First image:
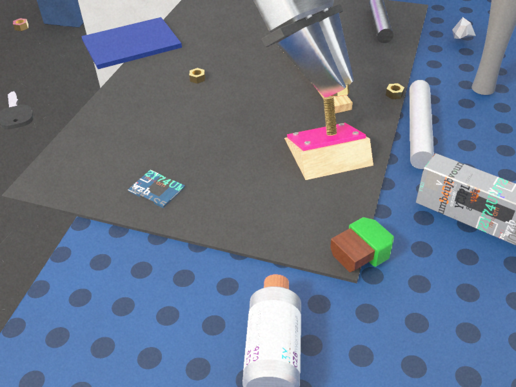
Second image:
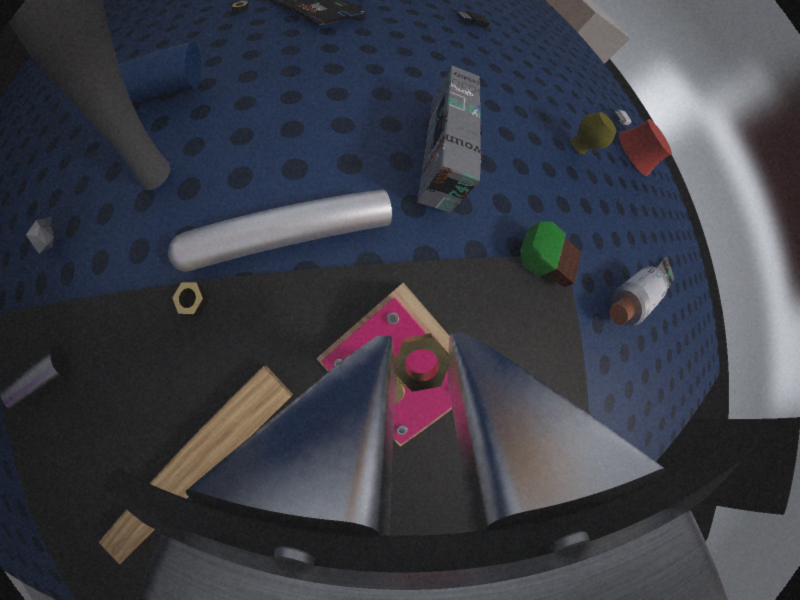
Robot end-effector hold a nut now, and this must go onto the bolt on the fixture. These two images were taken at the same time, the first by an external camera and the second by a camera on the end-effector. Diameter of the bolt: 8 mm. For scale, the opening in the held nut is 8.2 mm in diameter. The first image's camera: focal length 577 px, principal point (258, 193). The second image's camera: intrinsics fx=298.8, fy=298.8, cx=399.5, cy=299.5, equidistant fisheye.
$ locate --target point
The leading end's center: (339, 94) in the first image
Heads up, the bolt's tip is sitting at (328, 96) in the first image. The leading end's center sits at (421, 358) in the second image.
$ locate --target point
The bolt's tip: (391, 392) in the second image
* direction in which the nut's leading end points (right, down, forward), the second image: [0.04, -0.06, 1.00]
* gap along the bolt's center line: 0.0039 m
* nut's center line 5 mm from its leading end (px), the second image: (421, 363)
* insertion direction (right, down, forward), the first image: [0.13, 0.92, 0.37]
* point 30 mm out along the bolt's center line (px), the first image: (324, 54)
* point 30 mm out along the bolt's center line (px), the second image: (381, 447)
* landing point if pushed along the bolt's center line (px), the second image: (420, 354)
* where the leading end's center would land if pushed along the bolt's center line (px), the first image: (339, 99)
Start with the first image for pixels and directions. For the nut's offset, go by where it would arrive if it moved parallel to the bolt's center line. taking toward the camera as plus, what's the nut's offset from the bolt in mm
+11.9 mm
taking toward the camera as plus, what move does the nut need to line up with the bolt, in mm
-11.9 mm
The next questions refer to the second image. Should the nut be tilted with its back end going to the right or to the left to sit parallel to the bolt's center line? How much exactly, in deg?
0 deg
